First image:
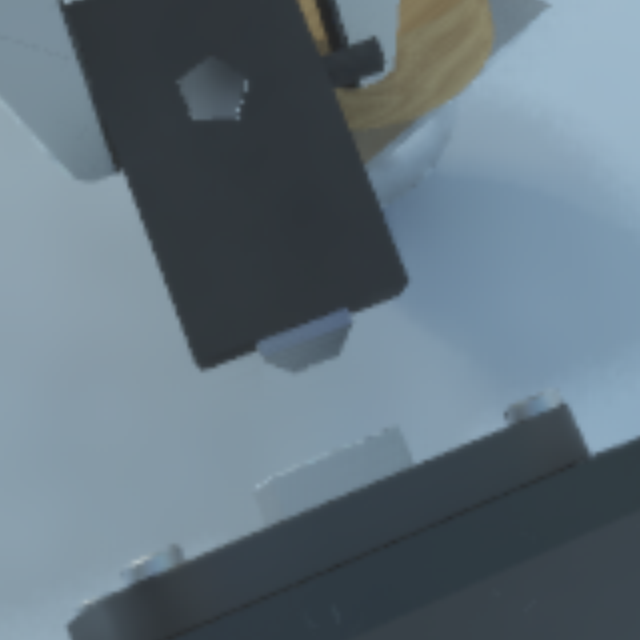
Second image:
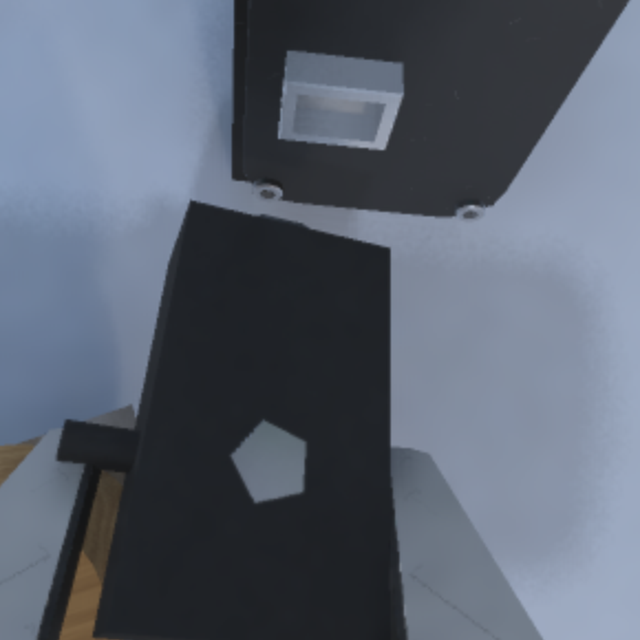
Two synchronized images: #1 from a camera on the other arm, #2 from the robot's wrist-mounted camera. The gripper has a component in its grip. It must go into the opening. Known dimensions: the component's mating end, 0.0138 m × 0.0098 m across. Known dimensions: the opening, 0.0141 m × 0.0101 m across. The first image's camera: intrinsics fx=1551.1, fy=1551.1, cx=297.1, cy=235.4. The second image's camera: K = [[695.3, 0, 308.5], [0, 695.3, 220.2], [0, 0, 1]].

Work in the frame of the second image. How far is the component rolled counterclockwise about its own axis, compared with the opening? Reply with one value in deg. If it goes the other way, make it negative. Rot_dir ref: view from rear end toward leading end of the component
-13

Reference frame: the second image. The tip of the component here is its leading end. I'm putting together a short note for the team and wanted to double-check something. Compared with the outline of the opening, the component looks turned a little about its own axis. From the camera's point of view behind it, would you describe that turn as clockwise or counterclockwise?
Clockwise

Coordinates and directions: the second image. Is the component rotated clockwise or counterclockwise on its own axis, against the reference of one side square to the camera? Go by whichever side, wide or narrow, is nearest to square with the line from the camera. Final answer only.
Clockwise

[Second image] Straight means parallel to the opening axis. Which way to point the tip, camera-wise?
Toward the camera.

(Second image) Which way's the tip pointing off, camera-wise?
Away from the camera.

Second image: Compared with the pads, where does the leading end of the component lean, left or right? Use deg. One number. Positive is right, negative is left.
2

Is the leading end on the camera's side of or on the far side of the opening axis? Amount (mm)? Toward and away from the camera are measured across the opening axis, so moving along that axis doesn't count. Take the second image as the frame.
Far side, 13.0 mm

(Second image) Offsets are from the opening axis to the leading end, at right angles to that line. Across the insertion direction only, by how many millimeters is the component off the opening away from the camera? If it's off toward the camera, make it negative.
+13.0 mm

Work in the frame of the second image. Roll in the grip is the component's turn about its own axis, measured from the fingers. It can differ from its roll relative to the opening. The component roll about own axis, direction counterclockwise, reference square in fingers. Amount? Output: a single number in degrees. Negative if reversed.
-13

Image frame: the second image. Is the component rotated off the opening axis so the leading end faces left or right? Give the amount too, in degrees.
Right, 1°

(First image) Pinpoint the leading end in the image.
[316, 364]

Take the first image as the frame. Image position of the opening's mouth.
[323, 457]

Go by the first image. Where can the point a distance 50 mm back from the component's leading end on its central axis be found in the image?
[196, 54]

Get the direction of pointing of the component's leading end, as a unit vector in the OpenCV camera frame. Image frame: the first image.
[0.36, 0.92, -0.14]

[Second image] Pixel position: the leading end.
[278, 226]

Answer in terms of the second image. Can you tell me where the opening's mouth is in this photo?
[337, 119]

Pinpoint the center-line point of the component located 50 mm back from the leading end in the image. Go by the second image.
[244, 547]

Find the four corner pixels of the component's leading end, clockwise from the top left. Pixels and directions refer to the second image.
[262, 213], [302, 223], [293, 238], [254, 228]

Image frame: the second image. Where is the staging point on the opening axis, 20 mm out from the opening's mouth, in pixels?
[333, 224]

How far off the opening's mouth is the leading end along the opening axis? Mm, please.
13.4 mm

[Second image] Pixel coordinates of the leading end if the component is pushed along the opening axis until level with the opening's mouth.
[284, 161]

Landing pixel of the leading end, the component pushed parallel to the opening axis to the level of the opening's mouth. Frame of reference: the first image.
[352, 450]
